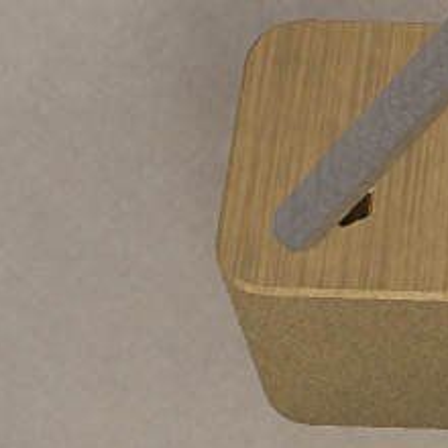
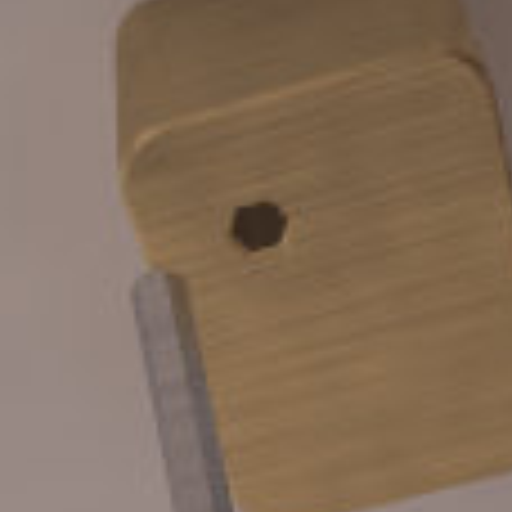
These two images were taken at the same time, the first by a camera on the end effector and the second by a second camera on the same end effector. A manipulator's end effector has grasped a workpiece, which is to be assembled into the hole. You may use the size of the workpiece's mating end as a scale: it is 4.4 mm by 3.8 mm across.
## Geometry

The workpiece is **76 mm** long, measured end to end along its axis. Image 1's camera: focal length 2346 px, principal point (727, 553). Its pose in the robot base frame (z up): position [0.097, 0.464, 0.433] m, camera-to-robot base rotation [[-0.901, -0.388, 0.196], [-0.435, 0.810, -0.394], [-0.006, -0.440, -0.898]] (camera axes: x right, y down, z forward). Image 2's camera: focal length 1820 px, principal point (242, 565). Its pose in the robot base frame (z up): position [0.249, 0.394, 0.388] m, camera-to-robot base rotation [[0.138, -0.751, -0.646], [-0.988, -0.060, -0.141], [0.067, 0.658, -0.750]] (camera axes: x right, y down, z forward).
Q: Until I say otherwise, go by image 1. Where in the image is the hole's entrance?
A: (345, 201)
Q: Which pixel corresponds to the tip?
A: (293, 231)
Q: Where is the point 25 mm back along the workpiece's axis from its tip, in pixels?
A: (431, 81)
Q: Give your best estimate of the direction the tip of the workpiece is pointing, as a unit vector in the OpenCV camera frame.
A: [-0.55, 0.34, 0.76]
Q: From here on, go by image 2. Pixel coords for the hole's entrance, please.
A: (260, 229)
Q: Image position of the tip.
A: (156, 280)
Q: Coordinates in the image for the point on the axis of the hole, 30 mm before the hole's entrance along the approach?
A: (294, 467)
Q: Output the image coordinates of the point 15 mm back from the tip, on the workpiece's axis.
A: (194, 467)
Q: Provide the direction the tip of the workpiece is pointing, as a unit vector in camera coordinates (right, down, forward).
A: [-0.20, -0.95, 0.26]
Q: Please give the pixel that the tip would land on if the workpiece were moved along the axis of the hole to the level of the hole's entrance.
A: (154, 231)
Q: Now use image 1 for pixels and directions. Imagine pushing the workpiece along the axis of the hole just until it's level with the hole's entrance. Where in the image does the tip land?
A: (307, 278)
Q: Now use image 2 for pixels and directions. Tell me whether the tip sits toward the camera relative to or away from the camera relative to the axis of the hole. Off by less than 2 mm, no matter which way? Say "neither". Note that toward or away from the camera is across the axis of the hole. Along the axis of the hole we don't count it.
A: neither
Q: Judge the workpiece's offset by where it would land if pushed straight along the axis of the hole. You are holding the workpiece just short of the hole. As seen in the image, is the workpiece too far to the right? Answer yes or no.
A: No
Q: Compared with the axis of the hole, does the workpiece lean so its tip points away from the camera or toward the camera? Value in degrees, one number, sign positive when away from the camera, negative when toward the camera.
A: -33.3
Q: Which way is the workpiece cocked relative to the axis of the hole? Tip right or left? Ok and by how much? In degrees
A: left, 5.7°
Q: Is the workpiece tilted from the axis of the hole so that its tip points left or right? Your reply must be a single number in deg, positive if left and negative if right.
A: +5.7
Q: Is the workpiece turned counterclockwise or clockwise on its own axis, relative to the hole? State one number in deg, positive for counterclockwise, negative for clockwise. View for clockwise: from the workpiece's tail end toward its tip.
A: +2.7
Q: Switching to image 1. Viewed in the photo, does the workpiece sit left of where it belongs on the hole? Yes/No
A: Yes
